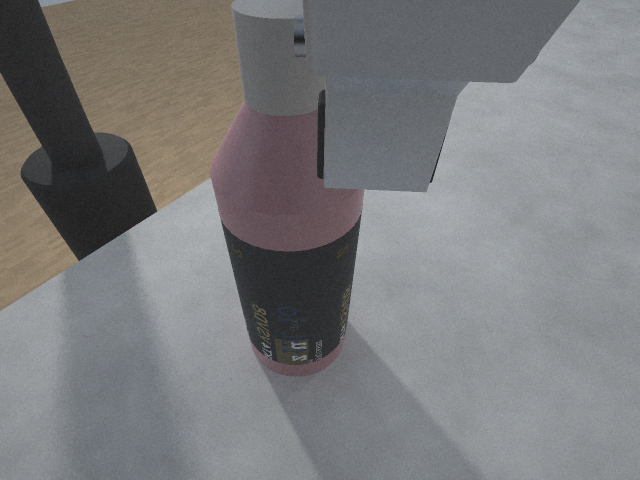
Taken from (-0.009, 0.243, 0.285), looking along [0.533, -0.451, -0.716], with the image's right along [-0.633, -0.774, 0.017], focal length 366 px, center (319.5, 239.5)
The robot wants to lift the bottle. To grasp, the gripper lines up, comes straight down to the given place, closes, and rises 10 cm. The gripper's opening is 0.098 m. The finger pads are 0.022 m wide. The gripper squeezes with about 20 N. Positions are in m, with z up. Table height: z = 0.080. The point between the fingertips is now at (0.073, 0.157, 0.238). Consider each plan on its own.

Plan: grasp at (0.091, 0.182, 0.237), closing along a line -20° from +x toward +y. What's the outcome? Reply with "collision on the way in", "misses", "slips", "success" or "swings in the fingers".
success

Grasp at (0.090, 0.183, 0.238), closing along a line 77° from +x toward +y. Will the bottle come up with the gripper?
Yes.

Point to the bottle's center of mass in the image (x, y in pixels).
(293, 251)
